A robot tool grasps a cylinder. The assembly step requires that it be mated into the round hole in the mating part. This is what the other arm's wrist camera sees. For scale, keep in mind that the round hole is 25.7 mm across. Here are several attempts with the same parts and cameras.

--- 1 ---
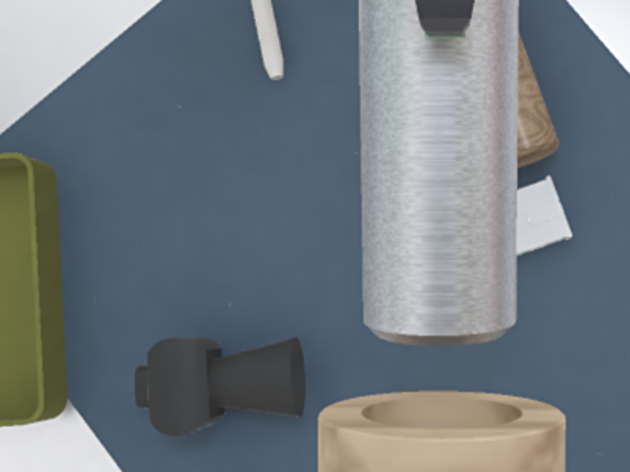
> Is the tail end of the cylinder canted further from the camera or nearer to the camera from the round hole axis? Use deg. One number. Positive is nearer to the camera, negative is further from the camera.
6
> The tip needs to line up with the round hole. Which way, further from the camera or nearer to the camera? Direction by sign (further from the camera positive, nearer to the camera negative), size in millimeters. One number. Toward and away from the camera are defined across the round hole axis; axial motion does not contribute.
-5.1
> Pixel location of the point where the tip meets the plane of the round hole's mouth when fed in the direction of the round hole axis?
[439, 405]

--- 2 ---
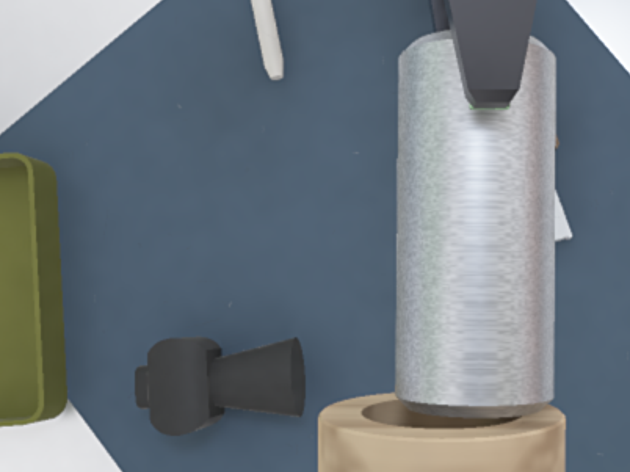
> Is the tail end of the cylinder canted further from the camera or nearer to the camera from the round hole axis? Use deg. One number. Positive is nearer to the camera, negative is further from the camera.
-3
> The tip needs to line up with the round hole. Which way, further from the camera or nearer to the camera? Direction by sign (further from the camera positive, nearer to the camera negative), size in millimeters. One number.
0.4
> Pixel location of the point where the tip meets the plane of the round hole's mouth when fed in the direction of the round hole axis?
[474, 412]

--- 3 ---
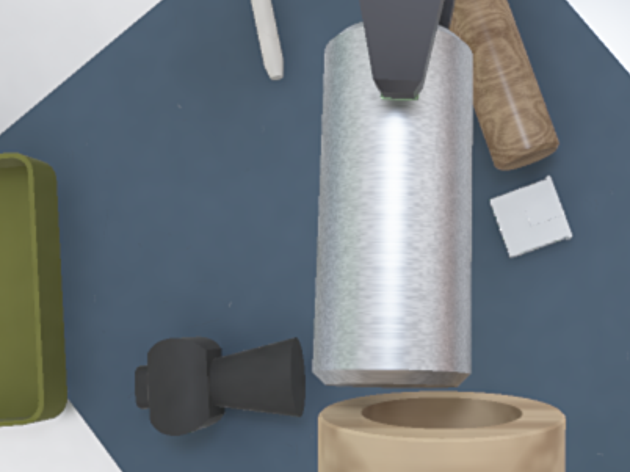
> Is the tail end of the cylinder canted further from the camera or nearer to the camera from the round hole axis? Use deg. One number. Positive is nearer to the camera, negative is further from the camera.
-11
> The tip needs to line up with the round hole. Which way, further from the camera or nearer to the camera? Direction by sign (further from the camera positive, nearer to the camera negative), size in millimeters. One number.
-0.3
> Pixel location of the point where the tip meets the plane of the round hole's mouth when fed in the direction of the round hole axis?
[391, 411]

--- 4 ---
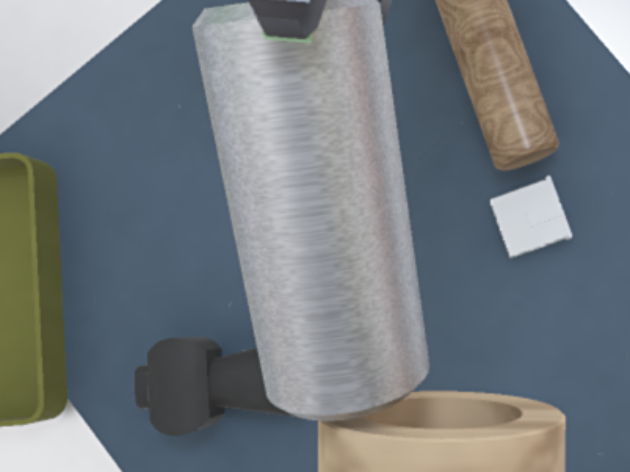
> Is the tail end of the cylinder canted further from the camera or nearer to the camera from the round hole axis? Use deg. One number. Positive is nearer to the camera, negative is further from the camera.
16
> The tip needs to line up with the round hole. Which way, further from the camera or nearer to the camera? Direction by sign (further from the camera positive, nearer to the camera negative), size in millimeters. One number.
3.7
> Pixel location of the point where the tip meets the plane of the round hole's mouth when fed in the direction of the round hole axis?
[350, 416]

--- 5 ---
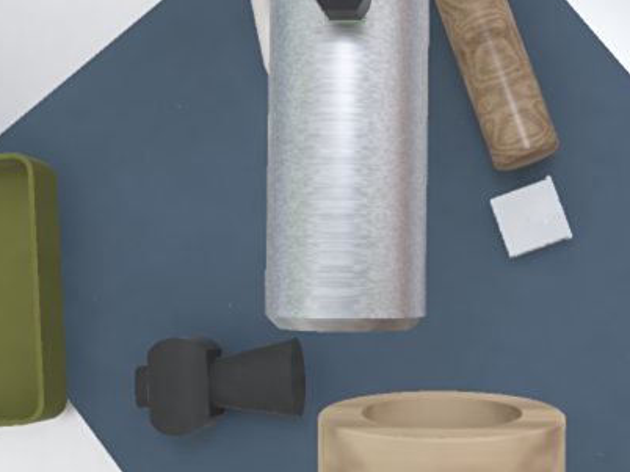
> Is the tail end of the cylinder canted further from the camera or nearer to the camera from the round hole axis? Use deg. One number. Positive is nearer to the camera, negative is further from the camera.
-2
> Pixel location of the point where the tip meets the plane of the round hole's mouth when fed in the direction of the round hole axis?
[345, 411]

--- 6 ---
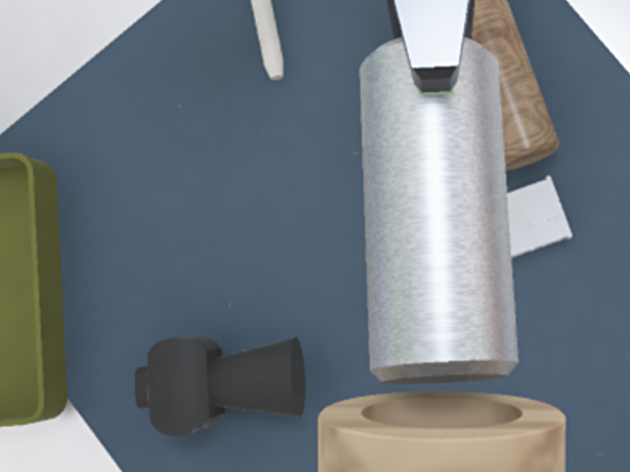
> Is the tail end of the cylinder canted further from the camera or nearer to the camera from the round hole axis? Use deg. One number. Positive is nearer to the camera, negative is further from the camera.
-12
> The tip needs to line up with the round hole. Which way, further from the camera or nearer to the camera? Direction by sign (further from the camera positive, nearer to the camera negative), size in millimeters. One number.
-7.8
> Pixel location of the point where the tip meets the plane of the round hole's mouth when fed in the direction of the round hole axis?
[444, 402]

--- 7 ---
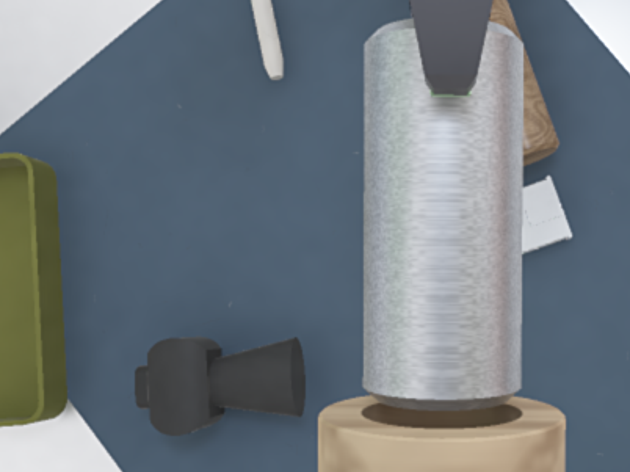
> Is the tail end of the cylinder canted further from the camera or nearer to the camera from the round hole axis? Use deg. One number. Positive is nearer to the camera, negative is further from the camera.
0
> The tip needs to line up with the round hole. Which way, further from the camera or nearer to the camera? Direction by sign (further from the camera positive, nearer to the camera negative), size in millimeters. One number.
0.0
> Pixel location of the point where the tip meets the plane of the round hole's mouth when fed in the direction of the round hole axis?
[441, 411]

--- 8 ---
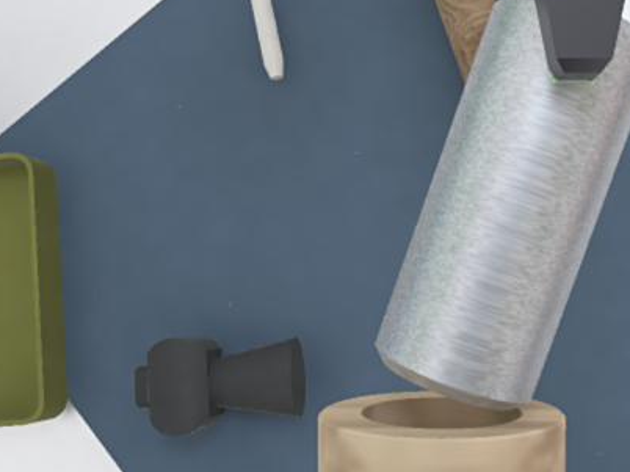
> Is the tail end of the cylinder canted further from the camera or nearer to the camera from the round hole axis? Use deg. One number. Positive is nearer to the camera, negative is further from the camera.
3
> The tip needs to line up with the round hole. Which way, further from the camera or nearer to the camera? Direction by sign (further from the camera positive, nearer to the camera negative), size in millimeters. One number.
5.7
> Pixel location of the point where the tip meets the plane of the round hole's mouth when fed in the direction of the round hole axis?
[448, 419]
